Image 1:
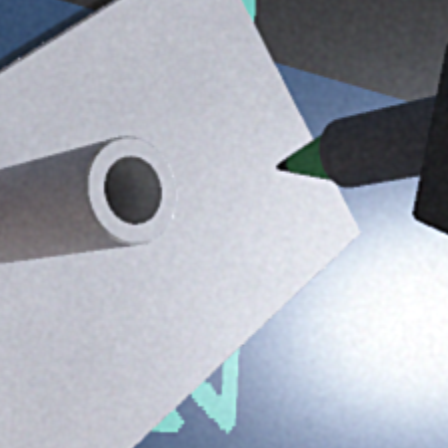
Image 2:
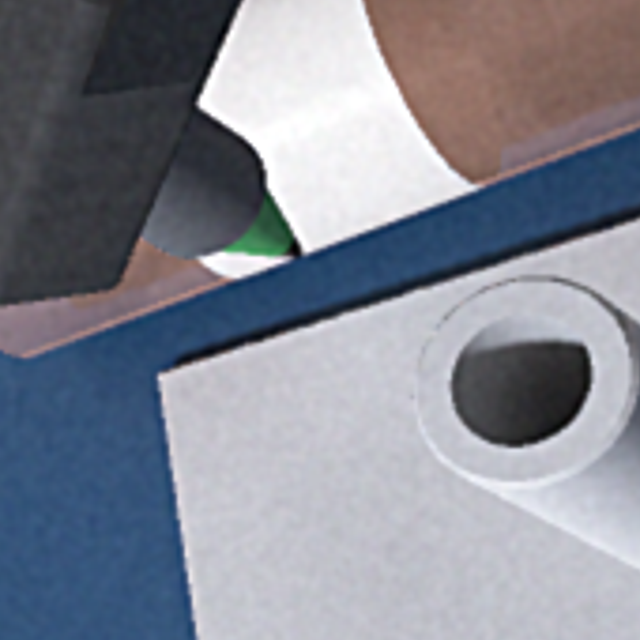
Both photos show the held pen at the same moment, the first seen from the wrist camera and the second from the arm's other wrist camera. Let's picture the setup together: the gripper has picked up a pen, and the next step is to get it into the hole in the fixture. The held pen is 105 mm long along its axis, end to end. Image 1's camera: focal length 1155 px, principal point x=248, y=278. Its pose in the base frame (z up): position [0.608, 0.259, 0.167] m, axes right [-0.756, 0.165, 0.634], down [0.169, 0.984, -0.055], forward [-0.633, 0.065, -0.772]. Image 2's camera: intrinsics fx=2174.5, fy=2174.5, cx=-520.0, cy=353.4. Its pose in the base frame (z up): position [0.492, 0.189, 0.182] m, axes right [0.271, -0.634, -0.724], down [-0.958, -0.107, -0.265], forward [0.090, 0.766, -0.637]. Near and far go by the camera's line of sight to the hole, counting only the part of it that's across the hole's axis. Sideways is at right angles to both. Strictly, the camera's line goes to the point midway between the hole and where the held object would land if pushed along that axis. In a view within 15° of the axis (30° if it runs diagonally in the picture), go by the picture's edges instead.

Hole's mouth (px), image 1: x=133, y=190
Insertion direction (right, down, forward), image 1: [-0.63, 0.05, 0.77]

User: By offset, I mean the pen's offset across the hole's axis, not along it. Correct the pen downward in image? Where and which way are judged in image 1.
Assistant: No

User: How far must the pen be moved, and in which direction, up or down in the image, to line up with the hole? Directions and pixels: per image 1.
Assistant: 1 mm up
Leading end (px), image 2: x=297, y=252
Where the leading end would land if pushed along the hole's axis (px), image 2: x=508, y=380
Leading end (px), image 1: x=278, y=167

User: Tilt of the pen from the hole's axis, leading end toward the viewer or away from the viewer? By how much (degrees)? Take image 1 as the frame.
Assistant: 0 deg
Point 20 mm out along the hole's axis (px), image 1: x=227, y=171
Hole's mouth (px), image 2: x=519, y=380
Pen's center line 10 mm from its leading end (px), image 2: x=210, y=198
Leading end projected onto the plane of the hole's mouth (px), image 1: x=135, y=195

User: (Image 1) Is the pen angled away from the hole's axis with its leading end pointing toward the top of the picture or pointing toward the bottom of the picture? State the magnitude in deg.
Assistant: 0 deg
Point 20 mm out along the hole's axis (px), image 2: x=380, y=294

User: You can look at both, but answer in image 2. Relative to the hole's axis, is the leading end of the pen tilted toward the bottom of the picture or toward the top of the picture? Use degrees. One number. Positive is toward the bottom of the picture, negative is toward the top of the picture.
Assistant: 0

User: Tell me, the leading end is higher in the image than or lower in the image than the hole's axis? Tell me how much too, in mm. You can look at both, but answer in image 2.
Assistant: 0 mm
